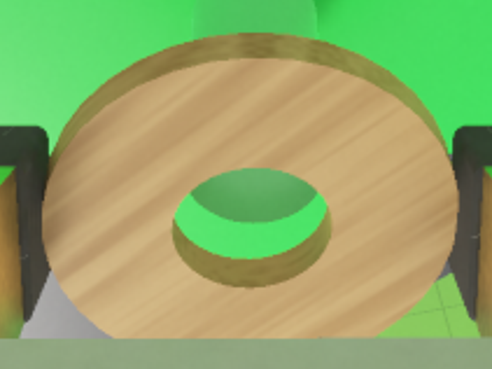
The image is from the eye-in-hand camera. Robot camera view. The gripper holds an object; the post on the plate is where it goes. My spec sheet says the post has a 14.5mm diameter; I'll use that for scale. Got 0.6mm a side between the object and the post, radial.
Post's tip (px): (253, 170)
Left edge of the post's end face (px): (182, 170)
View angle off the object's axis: 41°
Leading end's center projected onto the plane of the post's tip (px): (250, 182)
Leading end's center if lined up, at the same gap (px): (253, 188)
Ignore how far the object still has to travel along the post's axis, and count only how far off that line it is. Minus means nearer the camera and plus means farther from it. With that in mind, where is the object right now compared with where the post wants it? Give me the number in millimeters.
+2 mm
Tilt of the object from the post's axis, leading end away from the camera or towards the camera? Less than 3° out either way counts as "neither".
neither
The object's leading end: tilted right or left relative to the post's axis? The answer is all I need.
Left
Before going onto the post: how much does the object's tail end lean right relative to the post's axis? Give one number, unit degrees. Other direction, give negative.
3
